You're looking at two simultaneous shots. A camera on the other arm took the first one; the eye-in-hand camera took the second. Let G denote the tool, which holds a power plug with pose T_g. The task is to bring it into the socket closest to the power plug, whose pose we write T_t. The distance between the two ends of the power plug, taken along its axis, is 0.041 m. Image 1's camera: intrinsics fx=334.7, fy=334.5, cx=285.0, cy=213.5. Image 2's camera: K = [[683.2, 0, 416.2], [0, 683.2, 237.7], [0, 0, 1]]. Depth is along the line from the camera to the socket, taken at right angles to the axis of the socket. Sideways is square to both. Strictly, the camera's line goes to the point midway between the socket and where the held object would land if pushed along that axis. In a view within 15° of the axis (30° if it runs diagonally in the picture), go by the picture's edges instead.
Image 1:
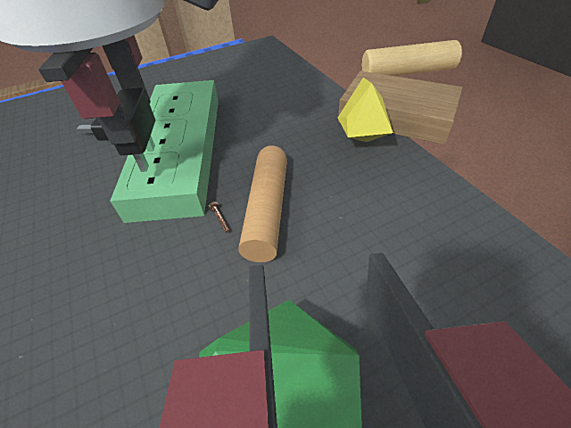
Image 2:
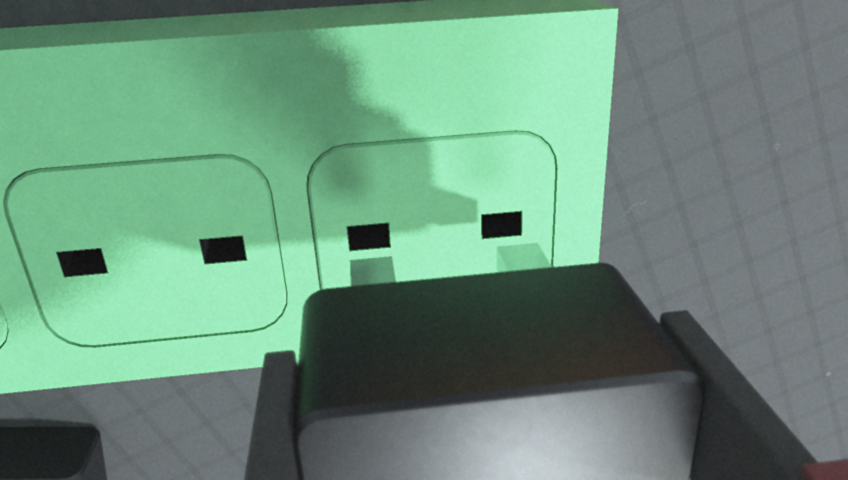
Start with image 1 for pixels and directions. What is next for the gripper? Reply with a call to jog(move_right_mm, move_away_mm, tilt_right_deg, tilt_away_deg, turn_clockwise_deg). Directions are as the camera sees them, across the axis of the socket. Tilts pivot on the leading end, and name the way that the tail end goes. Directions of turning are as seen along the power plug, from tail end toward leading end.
jog(0.2, -0.1, 0, 0, 0)
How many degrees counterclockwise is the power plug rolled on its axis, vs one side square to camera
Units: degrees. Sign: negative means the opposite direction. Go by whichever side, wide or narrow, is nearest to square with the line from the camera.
-25
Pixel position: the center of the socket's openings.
(154, 170)
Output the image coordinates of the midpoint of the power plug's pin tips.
(148, 158)
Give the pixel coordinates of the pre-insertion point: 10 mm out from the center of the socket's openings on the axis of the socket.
(149, 159)
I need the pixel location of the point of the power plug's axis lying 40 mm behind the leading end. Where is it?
(125, 106)
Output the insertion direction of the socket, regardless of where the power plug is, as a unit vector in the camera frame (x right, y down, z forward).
[0.05, 0.67, 0.74]
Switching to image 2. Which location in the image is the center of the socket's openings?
(435, 231)
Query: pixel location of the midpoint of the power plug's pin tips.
(444, 261)
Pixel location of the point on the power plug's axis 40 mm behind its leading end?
(501, 451)
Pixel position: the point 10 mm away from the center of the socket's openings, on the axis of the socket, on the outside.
(444, 259)
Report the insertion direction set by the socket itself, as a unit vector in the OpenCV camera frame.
[-0.10, -0.44, 0.89]
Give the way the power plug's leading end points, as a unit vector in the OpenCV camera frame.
[-0.10, -0.44, 0.89]
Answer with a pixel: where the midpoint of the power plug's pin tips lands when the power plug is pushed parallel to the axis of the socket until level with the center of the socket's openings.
(435, 232)
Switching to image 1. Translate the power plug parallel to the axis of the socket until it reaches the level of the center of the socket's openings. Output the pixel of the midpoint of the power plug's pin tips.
(153, 170)
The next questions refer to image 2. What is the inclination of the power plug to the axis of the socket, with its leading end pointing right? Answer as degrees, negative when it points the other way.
0
